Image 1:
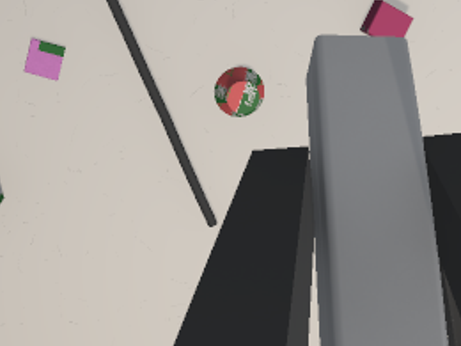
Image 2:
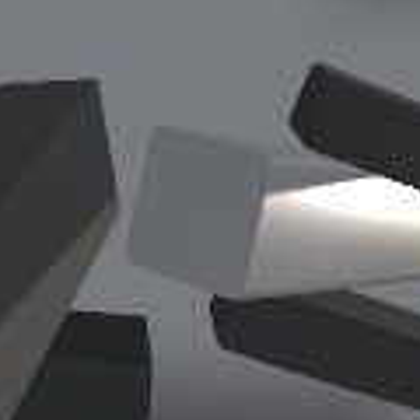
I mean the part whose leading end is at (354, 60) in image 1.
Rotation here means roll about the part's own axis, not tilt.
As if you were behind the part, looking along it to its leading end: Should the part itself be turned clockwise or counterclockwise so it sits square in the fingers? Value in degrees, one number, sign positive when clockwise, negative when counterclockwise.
-11
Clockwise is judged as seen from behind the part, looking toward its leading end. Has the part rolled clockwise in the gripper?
Yes
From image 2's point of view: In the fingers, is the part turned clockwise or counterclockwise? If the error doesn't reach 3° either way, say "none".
Counterclockwise
